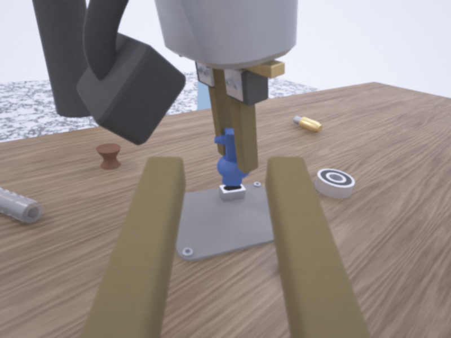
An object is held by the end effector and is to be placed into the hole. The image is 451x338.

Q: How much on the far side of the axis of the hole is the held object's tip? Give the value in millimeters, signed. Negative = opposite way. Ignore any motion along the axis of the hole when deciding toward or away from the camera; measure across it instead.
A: -7.5
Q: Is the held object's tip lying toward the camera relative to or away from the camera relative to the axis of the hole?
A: Toward
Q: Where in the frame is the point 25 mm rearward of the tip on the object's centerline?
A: [235, 155]
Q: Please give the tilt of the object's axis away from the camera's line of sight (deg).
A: 57 degrees
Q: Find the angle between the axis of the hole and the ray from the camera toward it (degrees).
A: 57 degrees
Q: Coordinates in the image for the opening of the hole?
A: [232, 187]
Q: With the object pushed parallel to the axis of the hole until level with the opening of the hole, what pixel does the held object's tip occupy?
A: [230, 192]
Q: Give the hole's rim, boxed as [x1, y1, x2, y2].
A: [223, 184, 241, 190]
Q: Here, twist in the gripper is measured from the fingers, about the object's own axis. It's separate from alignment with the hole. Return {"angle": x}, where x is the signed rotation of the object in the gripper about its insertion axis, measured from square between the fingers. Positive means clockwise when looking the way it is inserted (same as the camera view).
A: {"angle": 24}
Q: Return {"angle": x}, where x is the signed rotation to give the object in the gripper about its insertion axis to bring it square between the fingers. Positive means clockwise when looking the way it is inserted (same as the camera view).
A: {"angle": -24}
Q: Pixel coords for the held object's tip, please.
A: [231, 183]
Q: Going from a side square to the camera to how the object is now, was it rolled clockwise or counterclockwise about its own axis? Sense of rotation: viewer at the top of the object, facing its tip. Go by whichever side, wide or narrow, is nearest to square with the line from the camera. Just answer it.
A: Counterclockwise
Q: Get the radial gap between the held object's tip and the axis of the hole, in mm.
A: 7.6 mm
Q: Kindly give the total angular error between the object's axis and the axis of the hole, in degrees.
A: 3 degrees
